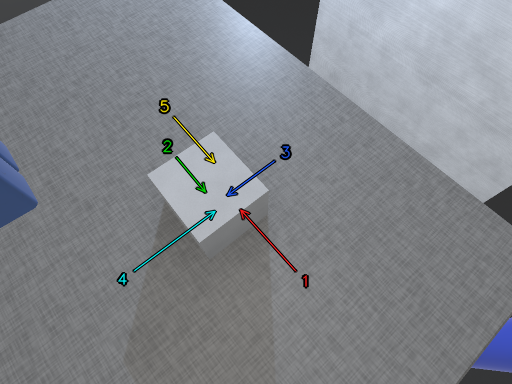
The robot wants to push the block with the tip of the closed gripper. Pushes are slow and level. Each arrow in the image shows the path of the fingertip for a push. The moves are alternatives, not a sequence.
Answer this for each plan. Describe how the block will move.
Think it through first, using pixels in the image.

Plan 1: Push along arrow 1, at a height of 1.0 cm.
Center of mass: (211, 195)
Path: (295, 270) to (240, 210)
Looking along the push, its line passes 1.1 cm right of the center of mass.
Pushing on the right turns it counterclockwise.
Answer: It slides, and turns counterclockwise by about 10° (seen from above).

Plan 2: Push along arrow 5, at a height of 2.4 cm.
Center of mass: (211, 195)
Path: (173, 117) to (214, 162)
Looking along the push, its line passes 1.7 cm left of the center of mass.
Pushing on the left turns it clockwise.
Answer: It slides, and turns clockwise by about 15° (seen from above).
